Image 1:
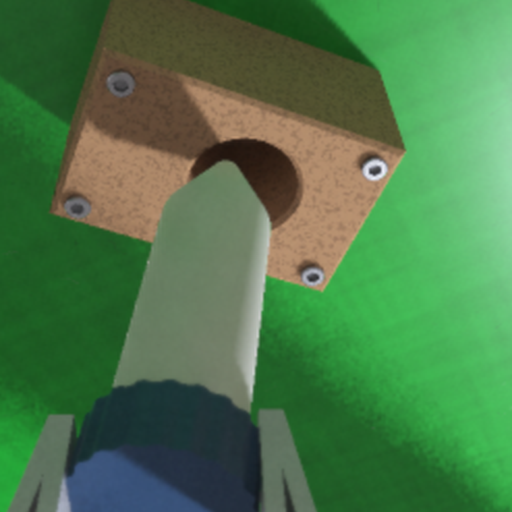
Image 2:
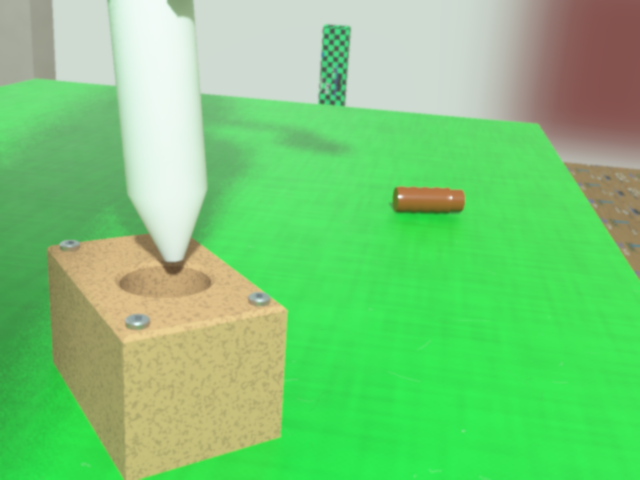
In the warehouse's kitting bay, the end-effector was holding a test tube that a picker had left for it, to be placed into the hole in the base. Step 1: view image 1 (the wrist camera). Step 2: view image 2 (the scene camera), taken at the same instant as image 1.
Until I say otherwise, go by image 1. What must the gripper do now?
Tilt the test tube's back end 7 deg to the right, pivoting on its tip. Move the test tube 0.0036 m to the right and 0.0068 m away from the viewer. Then guide it straight in.
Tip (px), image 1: (226, 171)
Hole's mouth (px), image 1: (243, 188)
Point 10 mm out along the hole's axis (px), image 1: (244, 214)
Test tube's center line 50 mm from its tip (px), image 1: (195, 329)
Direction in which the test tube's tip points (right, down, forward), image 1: [0.08, -0.61, 0.79]
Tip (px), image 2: (173, 258)
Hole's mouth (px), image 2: (165, 278)
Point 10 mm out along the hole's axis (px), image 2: (165, 244)
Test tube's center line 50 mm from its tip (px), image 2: (158, 81)
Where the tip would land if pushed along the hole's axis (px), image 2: (173, 268)
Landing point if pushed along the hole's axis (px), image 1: (225, 163)
